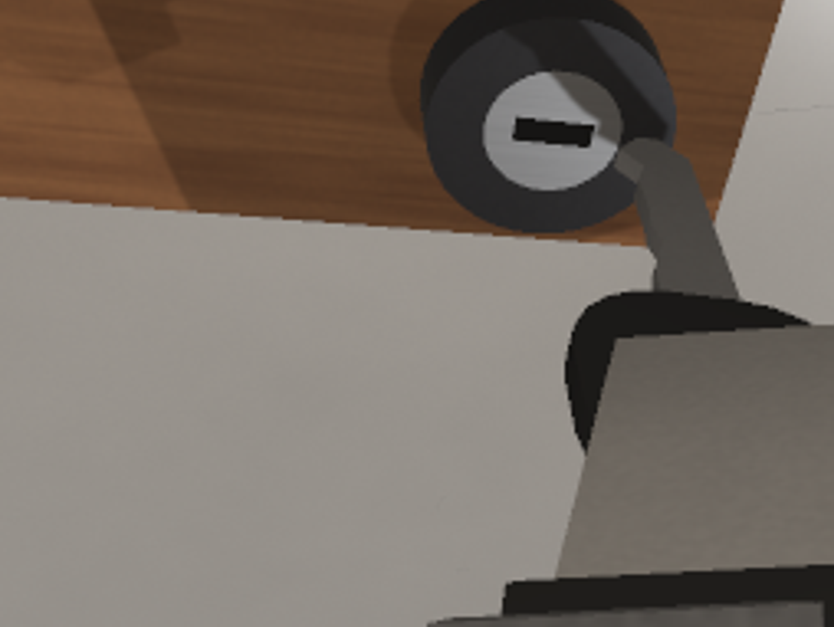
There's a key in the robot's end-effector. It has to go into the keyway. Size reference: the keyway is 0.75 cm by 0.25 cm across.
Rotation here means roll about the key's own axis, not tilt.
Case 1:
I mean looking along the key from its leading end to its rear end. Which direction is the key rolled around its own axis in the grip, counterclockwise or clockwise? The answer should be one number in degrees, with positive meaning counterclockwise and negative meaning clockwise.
23
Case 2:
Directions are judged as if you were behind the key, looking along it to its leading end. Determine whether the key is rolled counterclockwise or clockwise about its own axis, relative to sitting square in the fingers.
clockwise
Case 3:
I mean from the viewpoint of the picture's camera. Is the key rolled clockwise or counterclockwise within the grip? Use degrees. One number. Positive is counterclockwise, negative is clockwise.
-23
